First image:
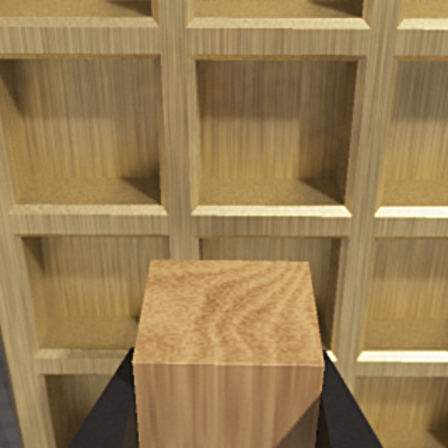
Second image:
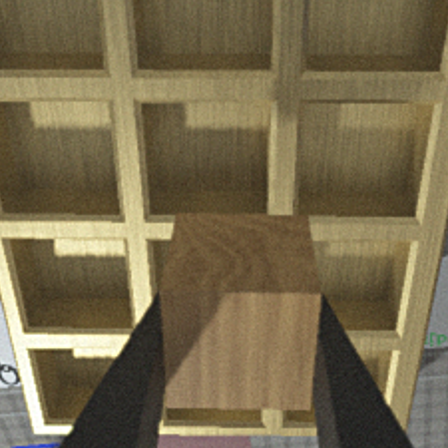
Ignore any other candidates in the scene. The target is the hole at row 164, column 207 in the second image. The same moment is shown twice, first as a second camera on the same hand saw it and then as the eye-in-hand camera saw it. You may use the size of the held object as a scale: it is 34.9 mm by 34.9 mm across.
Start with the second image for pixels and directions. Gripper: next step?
Move the held object 12 mm left and 15 mm toward the camera. Then guide it straight in.
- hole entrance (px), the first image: [268, 300]
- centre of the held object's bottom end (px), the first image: [228, 323]
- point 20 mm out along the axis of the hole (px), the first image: [270, 344]
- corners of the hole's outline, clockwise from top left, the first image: [198, 241], [342, 242], [331, 355], [200, 354]
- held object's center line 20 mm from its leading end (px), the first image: [227, 380]
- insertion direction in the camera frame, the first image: [0.01, -0.52, 0.85]
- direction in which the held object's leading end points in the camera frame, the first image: [0.01, -0.54, 0.84]
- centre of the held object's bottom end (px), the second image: [241, 268]
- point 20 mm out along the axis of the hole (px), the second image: [203, 194]
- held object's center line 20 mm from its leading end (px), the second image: [240, 313]
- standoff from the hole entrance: 33 mm
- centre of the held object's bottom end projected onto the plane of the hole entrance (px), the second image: [242, 210]
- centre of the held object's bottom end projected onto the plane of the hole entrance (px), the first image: [229, 251]
